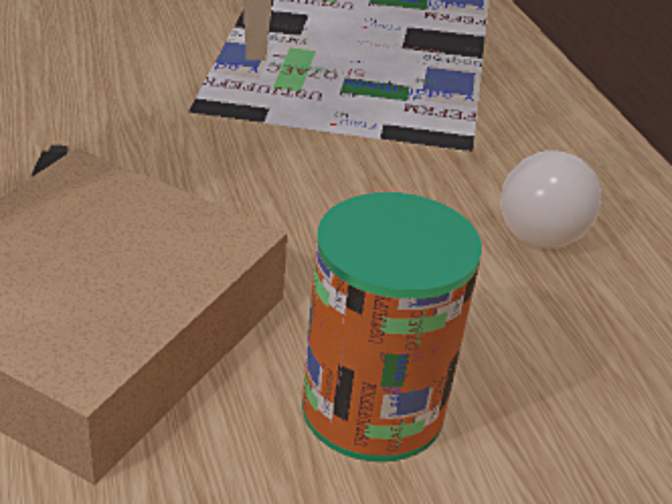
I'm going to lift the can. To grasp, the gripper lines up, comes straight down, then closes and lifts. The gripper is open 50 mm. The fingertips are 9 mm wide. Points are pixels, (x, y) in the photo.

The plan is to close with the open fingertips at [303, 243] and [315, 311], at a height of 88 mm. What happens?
It slips out as the fingers close.
